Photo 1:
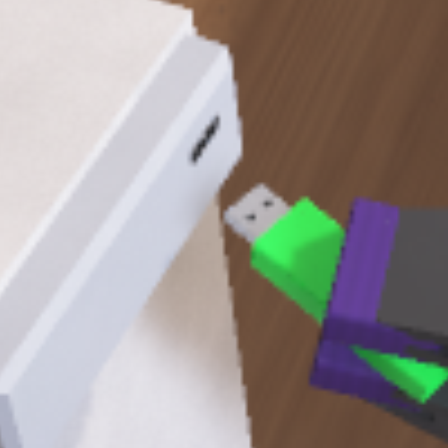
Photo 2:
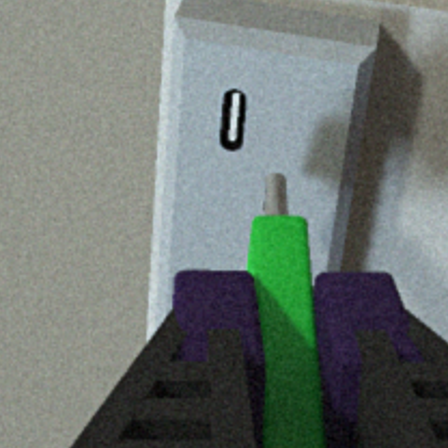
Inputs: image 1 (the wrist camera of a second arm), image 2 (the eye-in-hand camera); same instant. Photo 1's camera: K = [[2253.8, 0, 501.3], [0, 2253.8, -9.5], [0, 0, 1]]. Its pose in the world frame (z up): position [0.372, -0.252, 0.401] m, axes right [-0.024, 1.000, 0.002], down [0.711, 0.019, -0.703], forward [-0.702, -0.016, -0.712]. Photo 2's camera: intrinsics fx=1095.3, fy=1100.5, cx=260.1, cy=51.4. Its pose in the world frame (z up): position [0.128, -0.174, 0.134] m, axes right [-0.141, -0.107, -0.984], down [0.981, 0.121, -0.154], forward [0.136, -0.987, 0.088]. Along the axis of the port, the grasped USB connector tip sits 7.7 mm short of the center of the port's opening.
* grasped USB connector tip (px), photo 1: [242, 201]
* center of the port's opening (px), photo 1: [204, 139]
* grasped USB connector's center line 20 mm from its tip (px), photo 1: [342, 284]
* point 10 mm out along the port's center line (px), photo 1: [265, 159]
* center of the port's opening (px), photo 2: [233, 120]
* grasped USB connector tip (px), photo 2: [272, 194]
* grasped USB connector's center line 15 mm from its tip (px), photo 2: [279, 310]
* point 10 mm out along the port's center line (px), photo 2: [217, 167]
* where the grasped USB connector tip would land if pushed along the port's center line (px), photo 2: [281, 157]
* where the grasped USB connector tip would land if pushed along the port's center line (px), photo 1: [196, 185]
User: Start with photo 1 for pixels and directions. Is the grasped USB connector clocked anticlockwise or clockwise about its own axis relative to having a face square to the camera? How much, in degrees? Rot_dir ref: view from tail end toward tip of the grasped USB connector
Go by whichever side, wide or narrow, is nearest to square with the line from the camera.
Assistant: Can't tell exactly from this view: probably between 40° clockwise and 3° clockwise. I'd look again from closer, or from another side.
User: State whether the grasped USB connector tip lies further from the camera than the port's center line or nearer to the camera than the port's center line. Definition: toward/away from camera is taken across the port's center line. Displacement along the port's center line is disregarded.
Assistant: further
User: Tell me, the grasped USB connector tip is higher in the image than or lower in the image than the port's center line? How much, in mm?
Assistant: lower, 6.9 mm
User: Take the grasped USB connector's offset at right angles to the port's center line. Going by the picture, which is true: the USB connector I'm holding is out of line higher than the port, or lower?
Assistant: lower
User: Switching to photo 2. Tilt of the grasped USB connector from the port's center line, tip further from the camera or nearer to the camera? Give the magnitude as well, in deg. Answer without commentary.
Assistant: nearer, 14°
